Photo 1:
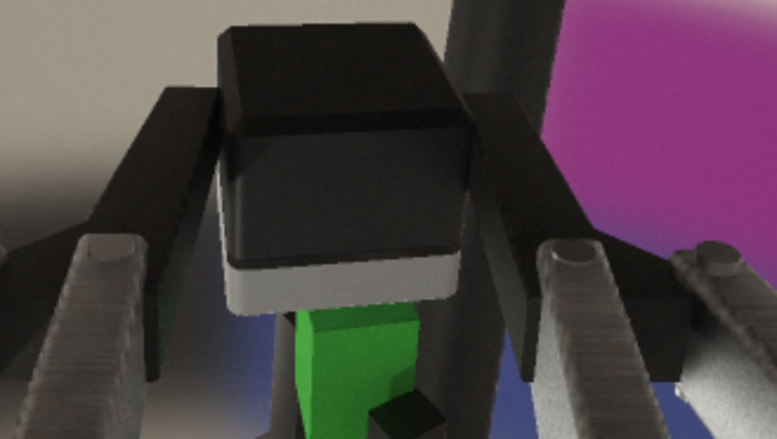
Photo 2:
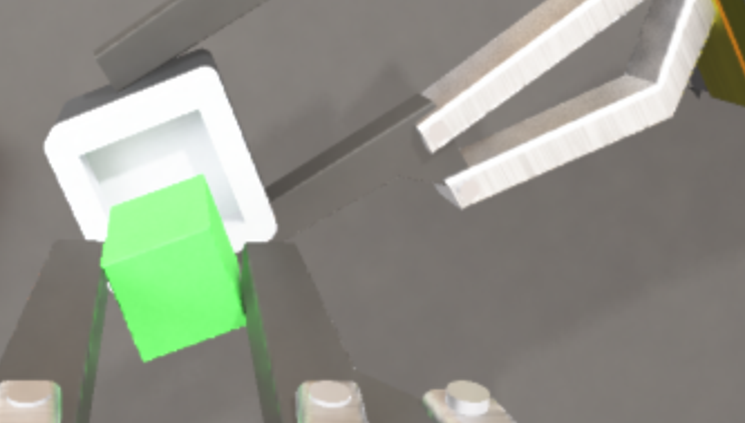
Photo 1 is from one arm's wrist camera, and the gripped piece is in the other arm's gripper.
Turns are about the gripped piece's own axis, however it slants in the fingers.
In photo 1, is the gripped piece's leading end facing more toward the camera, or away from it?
Toward

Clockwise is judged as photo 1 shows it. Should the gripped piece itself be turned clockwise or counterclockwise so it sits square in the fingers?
Counterclockwise

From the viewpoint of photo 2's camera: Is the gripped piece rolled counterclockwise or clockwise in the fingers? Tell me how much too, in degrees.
22° counterclockwise

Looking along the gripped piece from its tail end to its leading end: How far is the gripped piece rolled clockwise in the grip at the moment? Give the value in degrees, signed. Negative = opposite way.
-22

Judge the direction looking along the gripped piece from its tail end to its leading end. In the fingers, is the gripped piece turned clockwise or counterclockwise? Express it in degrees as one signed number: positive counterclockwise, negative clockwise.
22
